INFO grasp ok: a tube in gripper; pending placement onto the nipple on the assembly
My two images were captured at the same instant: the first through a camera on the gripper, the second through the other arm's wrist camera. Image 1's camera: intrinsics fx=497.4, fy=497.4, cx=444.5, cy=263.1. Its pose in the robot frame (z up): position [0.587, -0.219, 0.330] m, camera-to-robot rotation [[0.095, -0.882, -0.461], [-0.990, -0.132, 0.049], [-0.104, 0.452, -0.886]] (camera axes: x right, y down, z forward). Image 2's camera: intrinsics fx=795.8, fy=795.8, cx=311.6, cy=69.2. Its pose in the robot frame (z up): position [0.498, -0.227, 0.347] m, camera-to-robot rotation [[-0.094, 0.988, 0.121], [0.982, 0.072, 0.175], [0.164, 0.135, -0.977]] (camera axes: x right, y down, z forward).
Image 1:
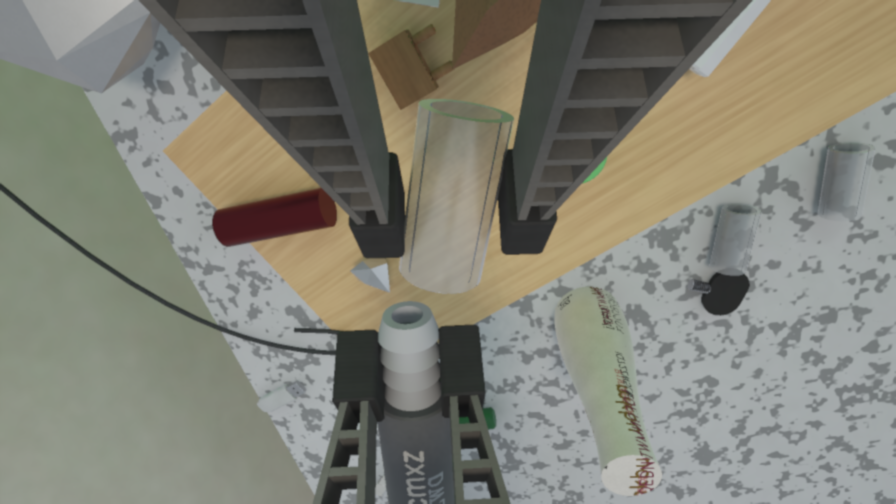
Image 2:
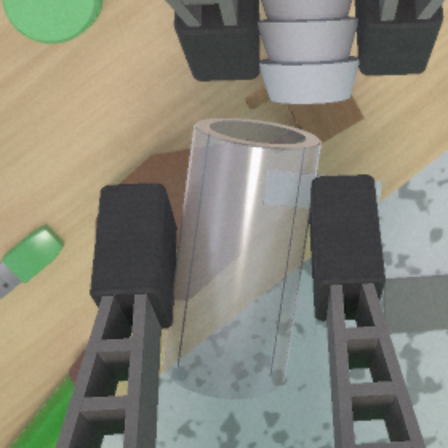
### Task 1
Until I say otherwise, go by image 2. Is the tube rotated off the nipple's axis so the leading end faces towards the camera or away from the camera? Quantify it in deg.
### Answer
1° towards
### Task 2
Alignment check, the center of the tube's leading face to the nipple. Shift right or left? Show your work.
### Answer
Leading end at (258, 132), nipple at (310, 97)
Gap along the axis ≈ 6.8 mm
Pushed straight on, it lands at (256, 92)
Its miss has a component of 53.3 px left
Scale that way ≈ 6.21 px/mm
Offset = 53.3 / 6.21 = 8.6 mm
=> Right
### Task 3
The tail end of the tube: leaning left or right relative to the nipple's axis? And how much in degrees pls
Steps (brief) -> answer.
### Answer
Leading end at (258, 132)
30 mm back along its center line: (234, 302)
If it were straight, that would be at (265, 304)
The difference has a component of 31.1 px left
At about 5.84 px/mm, that's 31.1 / 5.84 = 5.3 mm
Its tail end leans asin(5.3 / 30) = 10° that way, so its leading end points right
=> 10° left
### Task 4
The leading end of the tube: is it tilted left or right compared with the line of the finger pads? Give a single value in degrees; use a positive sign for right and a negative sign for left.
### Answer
+10
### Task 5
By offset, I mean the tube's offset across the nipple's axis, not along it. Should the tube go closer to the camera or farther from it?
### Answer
Closer
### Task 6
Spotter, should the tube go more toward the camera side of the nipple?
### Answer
Yes
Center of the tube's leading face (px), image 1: (440, 272)
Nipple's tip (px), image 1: (407, 314)
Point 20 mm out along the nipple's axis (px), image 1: (401, 243)
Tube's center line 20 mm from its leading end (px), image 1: (451, 200)
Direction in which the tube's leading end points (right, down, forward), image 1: [-0.15, 0.87, 0.46]
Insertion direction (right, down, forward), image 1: [0.03, 0.87, 0.48]
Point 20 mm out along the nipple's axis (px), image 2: (314, 222)
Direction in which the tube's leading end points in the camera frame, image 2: [0.15, -0.98, -0.11]
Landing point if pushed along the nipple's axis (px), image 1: (440, 294)
